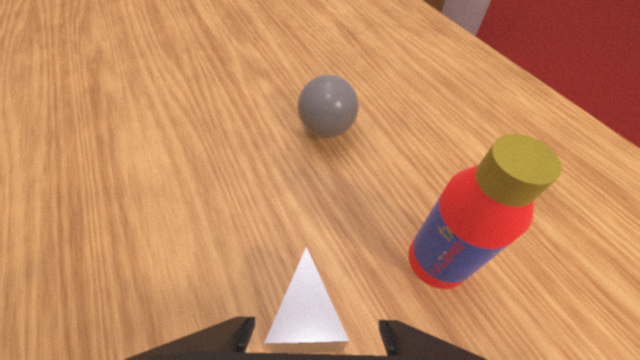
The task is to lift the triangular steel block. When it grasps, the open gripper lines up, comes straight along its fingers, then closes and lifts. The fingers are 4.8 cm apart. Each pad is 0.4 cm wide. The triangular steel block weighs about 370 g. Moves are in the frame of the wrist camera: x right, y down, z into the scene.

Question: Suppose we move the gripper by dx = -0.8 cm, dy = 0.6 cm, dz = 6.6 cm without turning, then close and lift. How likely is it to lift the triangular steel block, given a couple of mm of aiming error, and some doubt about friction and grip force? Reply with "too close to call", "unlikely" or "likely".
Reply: too close to call

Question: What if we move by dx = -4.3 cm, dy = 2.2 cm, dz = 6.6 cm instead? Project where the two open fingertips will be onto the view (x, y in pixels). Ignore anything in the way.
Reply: (207, 307) and (287, 309)
